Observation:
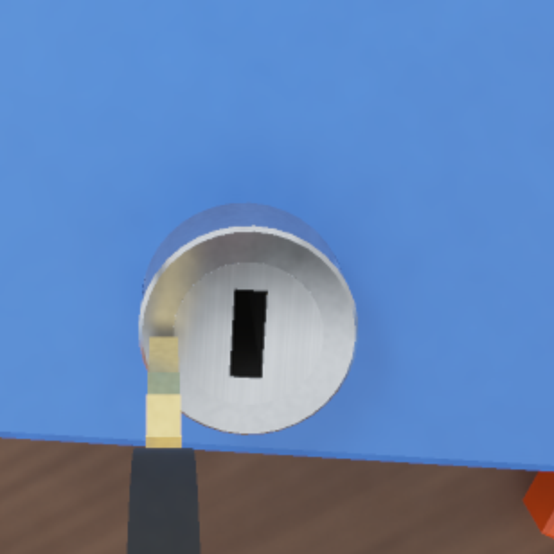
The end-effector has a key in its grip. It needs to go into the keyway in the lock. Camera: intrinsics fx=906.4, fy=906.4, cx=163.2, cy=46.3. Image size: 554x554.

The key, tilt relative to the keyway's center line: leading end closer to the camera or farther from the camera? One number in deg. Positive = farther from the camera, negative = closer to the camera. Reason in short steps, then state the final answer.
If it were straight, the key would be seen about 26° from end-on
It's seen about 29° from end-on
Its rear end leans 29 - 26 = 3° farther from the camera, so its leading end points closer to the camera
=> -3
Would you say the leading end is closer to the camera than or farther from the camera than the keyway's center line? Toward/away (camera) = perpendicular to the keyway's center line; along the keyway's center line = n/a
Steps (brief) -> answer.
Leading end at (163, 349), keyway at (248, 334)
Gap along the axis ≈ 1.4 mm
Pushed straight in, it lands at (164, 343)
Its miss has a component of 7.1 px farther from the camera
Scale that way ≈ 9.82 px/mm
Offset = 7.1 / 9.82 = 0.7 mm
=> farther
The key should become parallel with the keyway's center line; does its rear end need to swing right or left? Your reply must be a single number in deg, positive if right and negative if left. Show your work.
Leading end at (163, 349)
20 mm back along its center line: (163, 486)
If it were straight, that would be at (155, 474)
The difference has a component of 7.7 px right
At about 13.55 px/mm, that's 7.7 / 13.55 = 0.6 mm
Its rear end leans asin(0.6 / 20) = 2° that way, so its leading end points left
=> -2
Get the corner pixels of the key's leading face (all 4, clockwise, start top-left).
(149, 337), (177, 337), (177, 361), (149, 361)
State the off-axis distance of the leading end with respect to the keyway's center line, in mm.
8.2 mm
